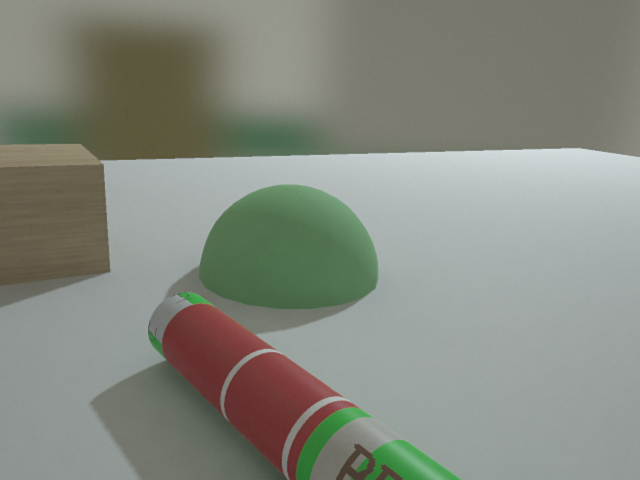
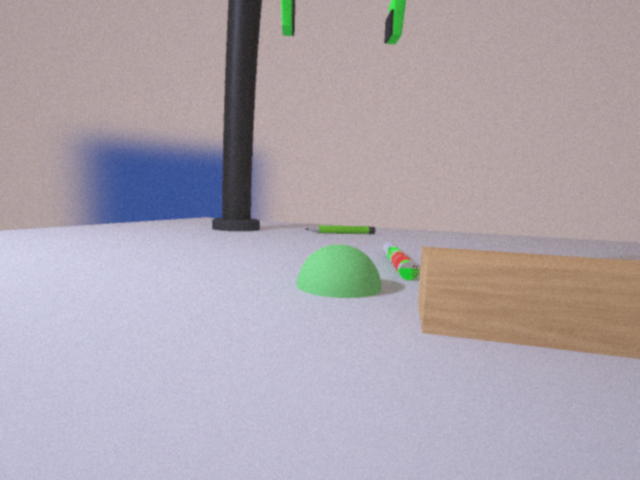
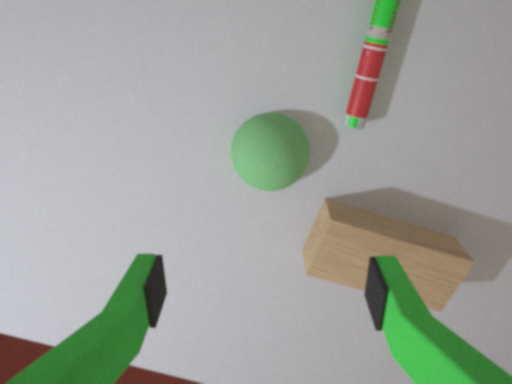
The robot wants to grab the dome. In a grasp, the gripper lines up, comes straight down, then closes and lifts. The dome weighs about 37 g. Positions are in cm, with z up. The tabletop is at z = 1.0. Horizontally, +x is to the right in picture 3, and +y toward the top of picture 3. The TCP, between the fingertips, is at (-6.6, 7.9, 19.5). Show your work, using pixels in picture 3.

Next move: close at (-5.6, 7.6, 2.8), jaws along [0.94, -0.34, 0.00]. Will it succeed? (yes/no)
Open fingertips: (234, 116) and (324, 149)
Their height above the table: 1.8 cm
Way in: clear.
The fingers overlap it by 0.9 cm from their tips.
They meet a corner or a slope.
That's too steep for friction to hold.
Answer: no
